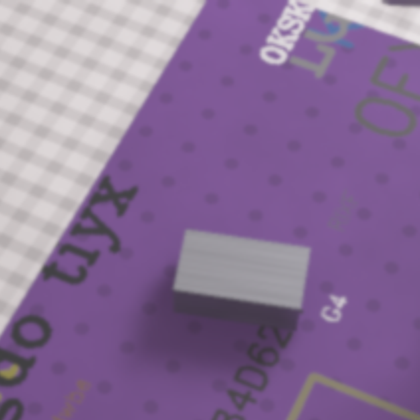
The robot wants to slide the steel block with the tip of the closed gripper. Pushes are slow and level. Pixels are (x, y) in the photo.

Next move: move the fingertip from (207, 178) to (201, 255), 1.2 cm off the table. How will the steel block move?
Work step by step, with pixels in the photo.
In the photo, it goes mostly down.
The center of mass is at (241, 280).
The push's line passes left of the center of mass.
Pushing down, left of the center of mass, turns it counterclockwise.
Answer: It slides, and turns counterclockwise by about 25° (seen from above).
